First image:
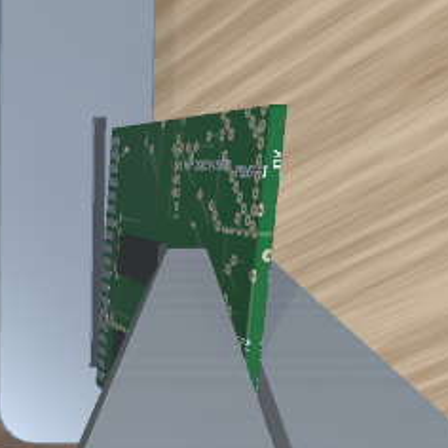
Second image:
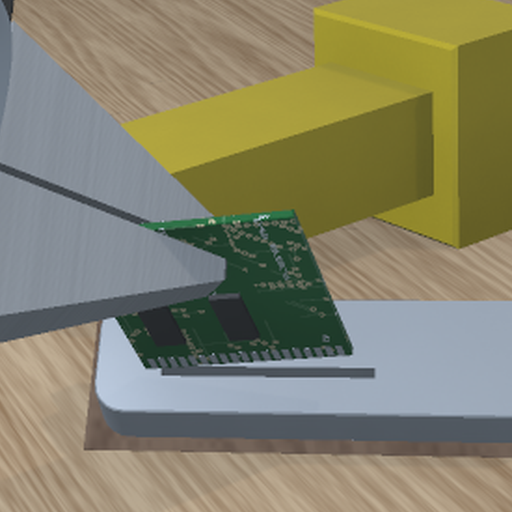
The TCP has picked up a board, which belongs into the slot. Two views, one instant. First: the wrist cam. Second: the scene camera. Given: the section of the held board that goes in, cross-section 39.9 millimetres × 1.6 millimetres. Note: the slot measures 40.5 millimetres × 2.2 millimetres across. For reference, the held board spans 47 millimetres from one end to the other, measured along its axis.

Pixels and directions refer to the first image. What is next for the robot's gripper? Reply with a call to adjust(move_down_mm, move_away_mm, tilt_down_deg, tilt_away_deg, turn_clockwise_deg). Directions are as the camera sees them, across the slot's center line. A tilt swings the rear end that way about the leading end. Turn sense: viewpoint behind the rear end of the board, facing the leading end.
adjust(-3.0, 0.4, -9, 2, 0)
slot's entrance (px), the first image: (97, 242)
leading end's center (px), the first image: (108, 260)
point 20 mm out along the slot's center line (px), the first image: (142, 233)
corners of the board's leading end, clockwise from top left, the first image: (111, 129), (122, 129), (105, 382), (95, 382)
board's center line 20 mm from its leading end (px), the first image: (155, 277)
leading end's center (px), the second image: (248, 359)
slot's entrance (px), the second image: (266, 371)
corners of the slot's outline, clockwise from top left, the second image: (161, 365), (375, 367), (374, 378), (160, 375)
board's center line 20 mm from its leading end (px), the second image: (220, 305)
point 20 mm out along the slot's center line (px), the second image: (256, 318)
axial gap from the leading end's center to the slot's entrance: 5.1 mm
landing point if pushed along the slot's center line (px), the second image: (250, 372)
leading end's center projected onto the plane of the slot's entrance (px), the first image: (98, 261)
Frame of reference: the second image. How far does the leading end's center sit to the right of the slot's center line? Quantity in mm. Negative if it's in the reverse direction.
-3.0
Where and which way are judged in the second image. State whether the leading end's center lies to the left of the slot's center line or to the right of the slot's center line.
left
